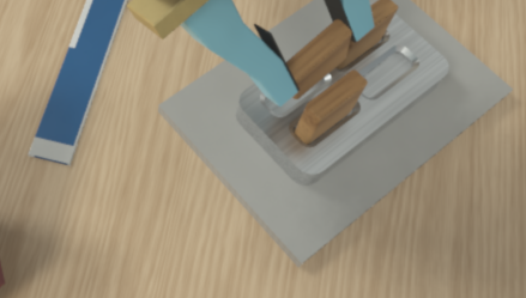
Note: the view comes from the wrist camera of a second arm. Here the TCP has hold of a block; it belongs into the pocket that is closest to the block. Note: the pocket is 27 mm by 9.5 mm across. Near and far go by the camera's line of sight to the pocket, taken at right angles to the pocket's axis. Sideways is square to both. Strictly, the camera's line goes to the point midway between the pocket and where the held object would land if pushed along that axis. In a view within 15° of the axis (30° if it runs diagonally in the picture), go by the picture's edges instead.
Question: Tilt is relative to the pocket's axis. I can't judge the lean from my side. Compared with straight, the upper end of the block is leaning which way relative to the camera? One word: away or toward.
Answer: toward

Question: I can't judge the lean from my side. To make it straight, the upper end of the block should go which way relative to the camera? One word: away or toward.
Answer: away

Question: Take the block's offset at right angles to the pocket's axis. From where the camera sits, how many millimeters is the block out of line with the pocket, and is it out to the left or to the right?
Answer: 4 mm, to the right

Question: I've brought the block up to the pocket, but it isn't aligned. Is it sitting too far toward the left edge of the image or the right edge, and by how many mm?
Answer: The right edge, 4 mm

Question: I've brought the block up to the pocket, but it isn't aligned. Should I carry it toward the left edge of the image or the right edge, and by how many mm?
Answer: The left edge, 4 mm

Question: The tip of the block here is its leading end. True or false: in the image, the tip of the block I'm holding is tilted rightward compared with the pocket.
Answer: True

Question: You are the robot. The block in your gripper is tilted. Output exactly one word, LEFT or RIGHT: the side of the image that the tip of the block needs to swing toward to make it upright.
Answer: LEFT

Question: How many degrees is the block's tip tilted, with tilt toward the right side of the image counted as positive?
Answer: 6°
